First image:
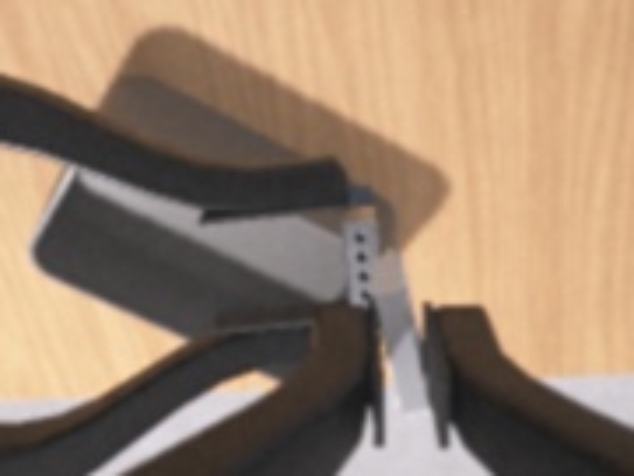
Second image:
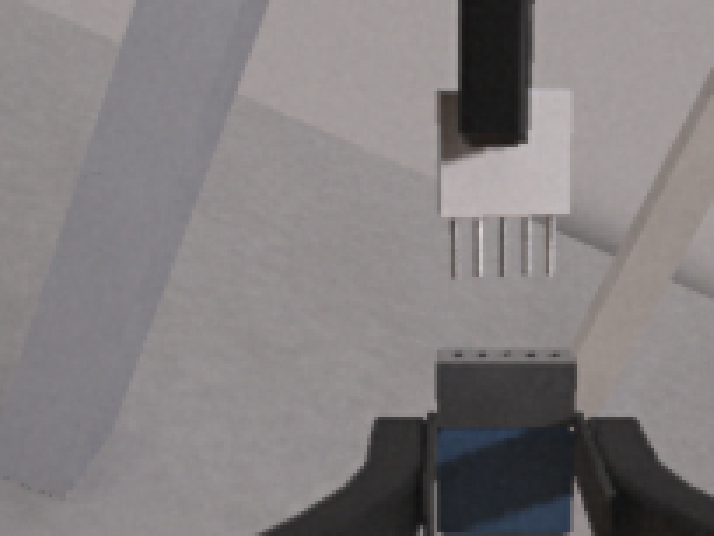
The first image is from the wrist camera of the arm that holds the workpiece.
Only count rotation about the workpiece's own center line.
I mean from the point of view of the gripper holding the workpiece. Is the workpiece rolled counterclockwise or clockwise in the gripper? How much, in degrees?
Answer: 13° counterclockwise
